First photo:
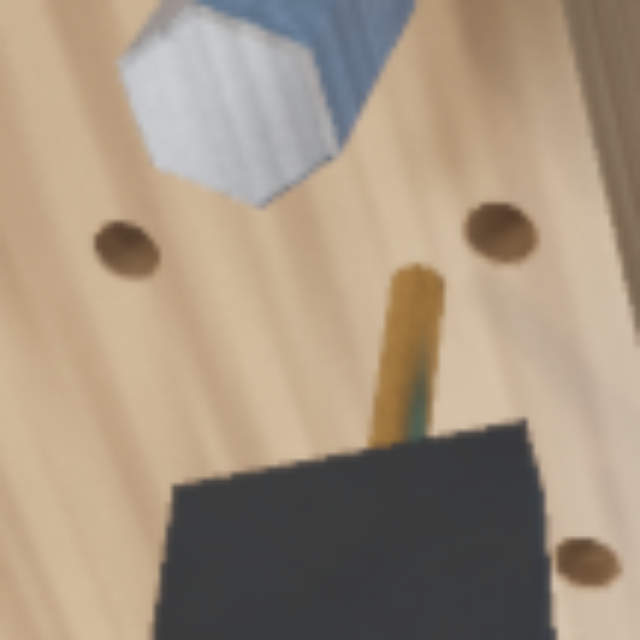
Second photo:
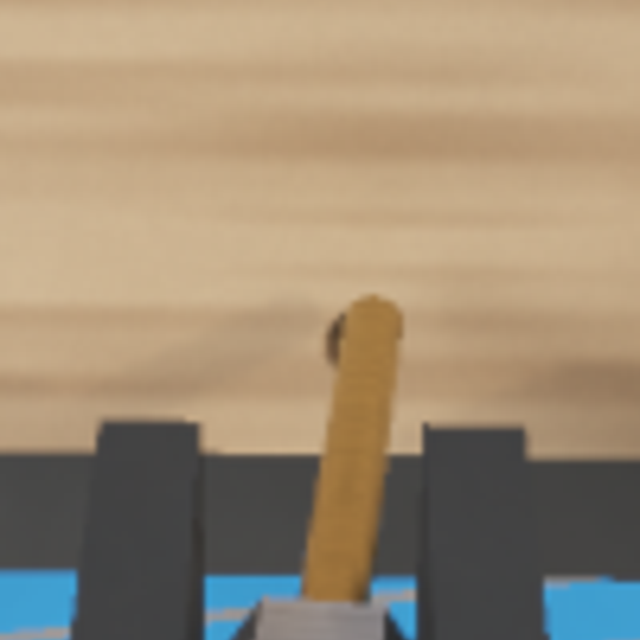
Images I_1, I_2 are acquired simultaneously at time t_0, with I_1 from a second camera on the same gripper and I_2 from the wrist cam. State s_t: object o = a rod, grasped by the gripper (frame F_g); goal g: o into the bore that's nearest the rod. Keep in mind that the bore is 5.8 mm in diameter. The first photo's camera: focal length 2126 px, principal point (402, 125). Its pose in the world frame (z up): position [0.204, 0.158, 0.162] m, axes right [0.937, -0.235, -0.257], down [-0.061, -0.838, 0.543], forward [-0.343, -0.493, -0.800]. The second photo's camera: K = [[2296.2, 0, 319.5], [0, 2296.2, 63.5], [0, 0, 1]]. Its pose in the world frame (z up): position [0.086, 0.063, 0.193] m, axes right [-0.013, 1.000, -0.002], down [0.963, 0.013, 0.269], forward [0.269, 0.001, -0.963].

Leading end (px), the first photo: (418, 285)
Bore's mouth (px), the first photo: (500, 234)
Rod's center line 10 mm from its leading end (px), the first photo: (406, 377)
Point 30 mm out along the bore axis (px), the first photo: (402, 496)
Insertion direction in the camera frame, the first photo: [0.26, -0.54, 0.80]
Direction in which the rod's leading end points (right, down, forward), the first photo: [0.09, -0.60, 0.80]
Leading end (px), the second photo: (373, 321)
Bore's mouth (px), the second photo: (363, 345)
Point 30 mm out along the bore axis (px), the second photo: (371, 527)
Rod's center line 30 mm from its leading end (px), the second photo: (338, 574)
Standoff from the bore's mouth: 0.007 m
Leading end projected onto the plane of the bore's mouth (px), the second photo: (372, 286)
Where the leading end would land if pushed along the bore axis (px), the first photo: (440, 231)
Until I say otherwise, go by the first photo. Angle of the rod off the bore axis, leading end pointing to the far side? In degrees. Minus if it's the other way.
0
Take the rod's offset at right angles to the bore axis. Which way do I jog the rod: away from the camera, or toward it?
toward
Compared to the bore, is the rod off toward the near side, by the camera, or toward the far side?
Toward the far side, 2 mm.
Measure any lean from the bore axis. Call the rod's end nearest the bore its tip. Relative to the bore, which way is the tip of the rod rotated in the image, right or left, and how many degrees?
Left, 10 degrees
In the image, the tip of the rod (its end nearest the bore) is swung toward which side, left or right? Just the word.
left
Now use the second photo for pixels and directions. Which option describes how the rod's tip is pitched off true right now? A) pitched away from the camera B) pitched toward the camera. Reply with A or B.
B
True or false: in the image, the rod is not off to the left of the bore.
True
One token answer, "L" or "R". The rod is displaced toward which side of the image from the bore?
R
